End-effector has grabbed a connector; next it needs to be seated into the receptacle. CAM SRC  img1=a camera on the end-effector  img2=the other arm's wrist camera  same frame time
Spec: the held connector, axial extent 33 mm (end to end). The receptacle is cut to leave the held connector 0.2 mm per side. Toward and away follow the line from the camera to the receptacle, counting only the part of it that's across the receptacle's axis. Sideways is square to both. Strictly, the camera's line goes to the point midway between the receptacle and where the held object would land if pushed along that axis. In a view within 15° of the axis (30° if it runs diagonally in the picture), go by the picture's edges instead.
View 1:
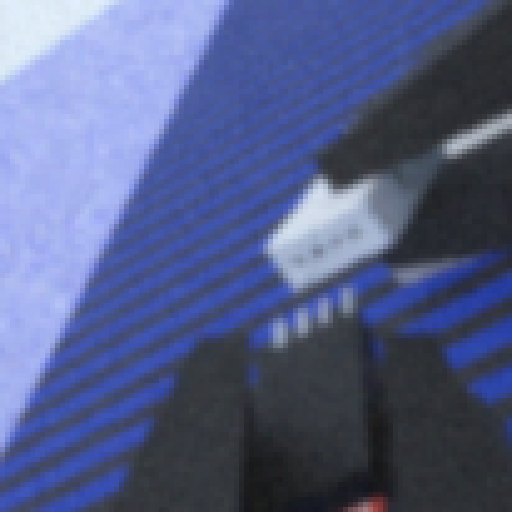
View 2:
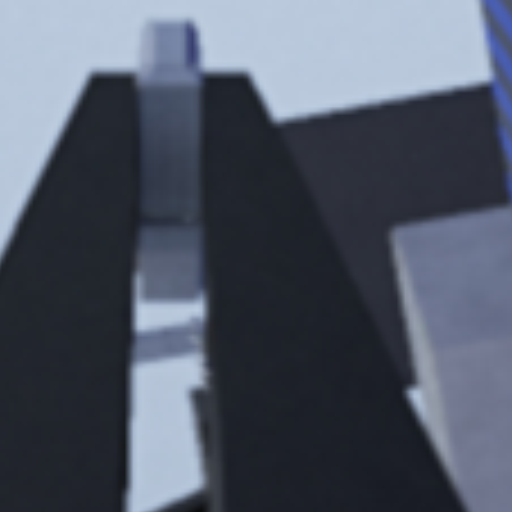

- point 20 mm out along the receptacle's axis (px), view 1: [256, 349]
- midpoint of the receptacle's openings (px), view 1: [327, 247]
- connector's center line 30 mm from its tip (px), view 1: [318, 488]

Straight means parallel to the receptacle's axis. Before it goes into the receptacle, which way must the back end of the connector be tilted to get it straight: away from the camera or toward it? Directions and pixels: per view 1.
The back end must be tilted 13° away from the camera.

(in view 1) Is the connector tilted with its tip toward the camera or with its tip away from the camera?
It's tilted 13° with its tip away from the camera.

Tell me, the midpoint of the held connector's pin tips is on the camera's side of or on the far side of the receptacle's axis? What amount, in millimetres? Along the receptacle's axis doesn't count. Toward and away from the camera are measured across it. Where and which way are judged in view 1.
far side, 1.9 mm

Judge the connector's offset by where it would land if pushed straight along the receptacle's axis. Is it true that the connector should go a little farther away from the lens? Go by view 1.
No

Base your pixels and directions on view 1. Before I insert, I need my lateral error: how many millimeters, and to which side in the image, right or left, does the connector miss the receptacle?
2.4 mm, right
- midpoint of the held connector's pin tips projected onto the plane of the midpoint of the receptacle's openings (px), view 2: [198, 262]
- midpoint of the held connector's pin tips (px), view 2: [198, 326]

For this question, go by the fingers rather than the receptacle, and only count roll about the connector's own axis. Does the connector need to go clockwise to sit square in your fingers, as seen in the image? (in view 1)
Yes

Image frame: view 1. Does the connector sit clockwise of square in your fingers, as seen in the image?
No

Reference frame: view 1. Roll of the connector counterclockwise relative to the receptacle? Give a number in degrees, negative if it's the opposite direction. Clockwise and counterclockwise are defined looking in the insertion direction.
-7

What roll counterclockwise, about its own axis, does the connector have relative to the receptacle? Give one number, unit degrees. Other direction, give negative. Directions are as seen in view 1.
-7
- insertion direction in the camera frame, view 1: [0.32, -0.36, 0.88]
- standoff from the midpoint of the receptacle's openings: 7.1 mm
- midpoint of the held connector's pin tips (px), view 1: [314, 307]

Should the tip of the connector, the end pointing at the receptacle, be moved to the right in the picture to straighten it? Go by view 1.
Yes

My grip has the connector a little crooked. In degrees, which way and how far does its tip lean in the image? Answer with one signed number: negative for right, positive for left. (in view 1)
16°
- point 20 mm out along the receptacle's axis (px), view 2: [168, 443]
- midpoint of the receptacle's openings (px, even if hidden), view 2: [169, 266]
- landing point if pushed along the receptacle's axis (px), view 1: [337, 273]
